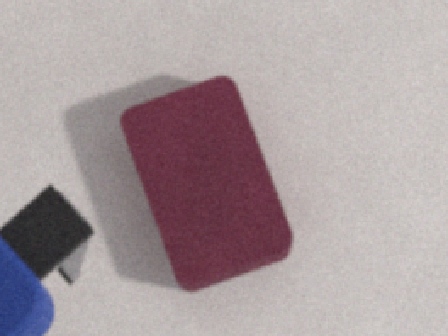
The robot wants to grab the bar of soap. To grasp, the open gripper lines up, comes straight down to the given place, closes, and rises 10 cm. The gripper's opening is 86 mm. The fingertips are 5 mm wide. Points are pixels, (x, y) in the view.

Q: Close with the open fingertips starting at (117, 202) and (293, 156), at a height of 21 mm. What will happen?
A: It's held firmly, and lifts cleanly.
